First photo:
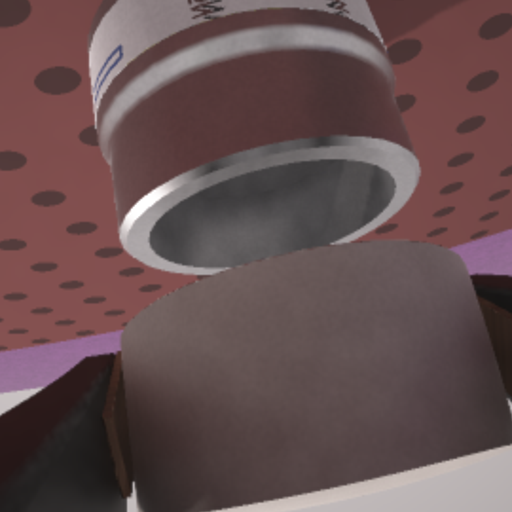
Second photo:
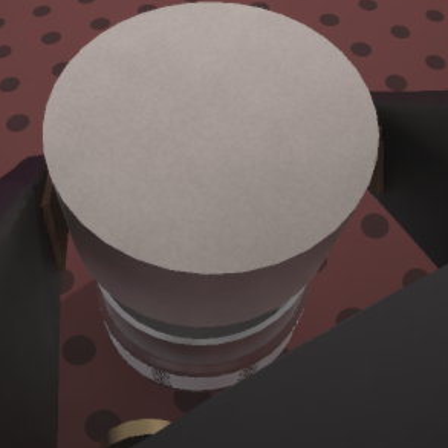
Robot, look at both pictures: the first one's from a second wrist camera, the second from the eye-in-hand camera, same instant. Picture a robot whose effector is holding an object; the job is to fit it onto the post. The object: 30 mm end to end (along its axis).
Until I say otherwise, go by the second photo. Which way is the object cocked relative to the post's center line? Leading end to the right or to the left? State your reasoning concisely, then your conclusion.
Leading end at [204, 197]
20 mm back along its center line: [209, 144]
If it were straight, that would be at [204, 137]
The difference has a component of 5.1 px to the right
At about 5.4 px/mm, that's 5.1 / 5.4 = 0.9 mm
Its tail end leans asin(0.9 / 20) = 3° that way, so its leading end points to the left
=> Left

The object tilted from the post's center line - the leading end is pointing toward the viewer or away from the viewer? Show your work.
If it were straight, the object would be seen about 34° from end-on
It's seen about 29° from end-on
Its tail end leans 34 - 29 = 5° toward the viewer, so its leading end points away from the viewer
=> Away
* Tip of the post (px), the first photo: [274, 222]
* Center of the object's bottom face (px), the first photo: [296, 321]
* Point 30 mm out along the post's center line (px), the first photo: [312, 390]
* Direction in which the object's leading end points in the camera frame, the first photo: [-0.12, -0.80, 0.59]
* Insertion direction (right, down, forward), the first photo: [-0.15, -0.85, 0.51]
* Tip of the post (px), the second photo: [203, 238]
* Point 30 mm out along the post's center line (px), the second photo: [204, 164]
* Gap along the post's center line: 18.1 mm
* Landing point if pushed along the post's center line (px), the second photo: [204, 238]
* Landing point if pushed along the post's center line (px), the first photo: [273, 222]

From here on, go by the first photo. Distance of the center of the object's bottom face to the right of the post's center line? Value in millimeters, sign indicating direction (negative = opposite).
-0.1

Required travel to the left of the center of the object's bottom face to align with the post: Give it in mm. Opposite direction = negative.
-0.1
